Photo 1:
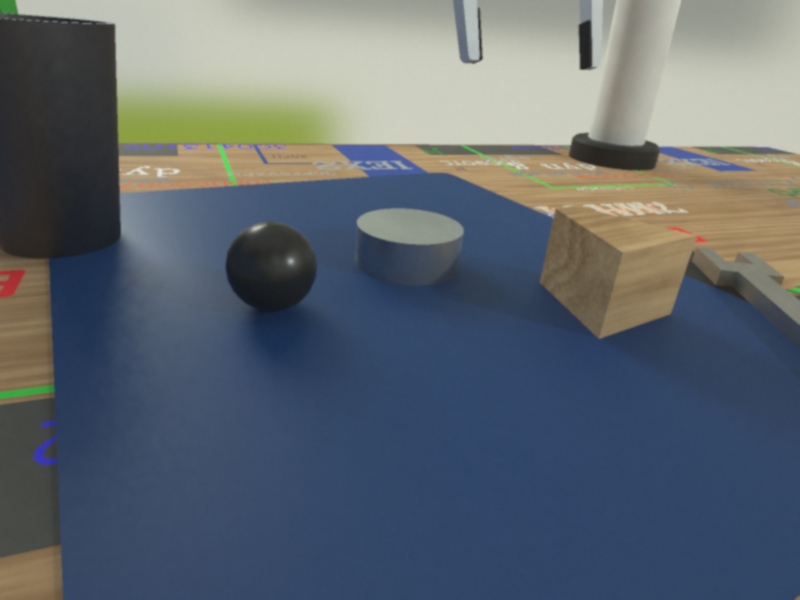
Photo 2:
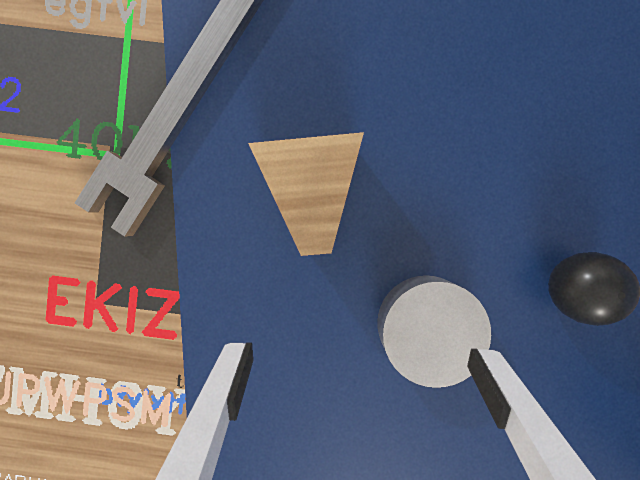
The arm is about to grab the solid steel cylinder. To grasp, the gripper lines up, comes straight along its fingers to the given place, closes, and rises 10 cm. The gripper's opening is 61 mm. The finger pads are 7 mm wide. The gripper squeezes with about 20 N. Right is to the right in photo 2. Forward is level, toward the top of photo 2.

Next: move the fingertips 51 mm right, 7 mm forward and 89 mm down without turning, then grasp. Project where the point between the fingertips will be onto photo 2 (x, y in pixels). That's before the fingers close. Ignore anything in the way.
[441, 278]

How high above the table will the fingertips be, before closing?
10 mm

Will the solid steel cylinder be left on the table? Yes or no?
Yes

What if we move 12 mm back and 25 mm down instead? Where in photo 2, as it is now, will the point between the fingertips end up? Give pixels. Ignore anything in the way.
[353, 361]

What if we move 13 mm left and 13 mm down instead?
[315, 338]

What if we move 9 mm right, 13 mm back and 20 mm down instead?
[380, 369]

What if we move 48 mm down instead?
[349, 311]

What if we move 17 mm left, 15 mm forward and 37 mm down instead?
[308, 279]

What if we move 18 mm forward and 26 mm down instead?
[353, 277]
